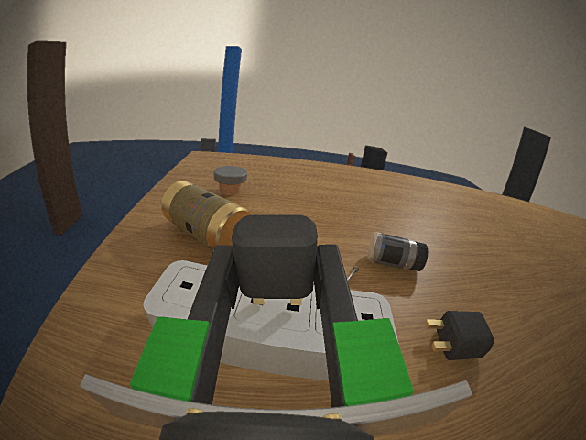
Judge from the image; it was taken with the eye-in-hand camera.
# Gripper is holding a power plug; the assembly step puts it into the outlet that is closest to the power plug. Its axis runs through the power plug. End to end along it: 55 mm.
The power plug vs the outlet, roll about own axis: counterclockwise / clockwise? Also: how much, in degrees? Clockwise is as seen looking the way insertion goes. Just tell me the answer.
6.5° counterclockwise

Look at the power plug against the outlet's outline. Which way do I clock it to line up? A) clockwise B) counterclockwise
A

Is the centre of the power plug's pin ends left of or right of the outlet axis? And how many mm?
1.4 mm right

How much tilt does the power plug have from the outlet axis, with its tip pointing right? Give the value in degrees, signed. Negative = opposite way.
6.6

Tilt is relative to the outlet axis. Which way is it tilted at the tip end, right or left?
right

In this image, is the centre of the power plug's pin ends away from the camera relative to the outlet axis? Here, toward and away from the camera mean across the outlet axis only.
No

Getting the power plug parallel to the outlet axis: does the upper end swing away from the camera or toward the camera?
Away
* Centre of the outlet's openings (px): (275, 304)
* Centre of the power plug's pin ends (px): (277, 303)
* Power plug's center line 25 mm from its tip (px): (276, 273)
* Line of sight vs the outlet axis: 41.9°
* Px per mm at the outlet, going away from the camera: 1.2
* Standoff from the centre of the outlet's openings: 2.8 mm
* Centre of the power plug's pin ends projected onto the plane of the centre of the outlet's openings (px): (277, 306)
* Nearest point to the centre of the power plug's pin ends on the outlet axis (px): (275, 301)
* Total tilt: 7.1°
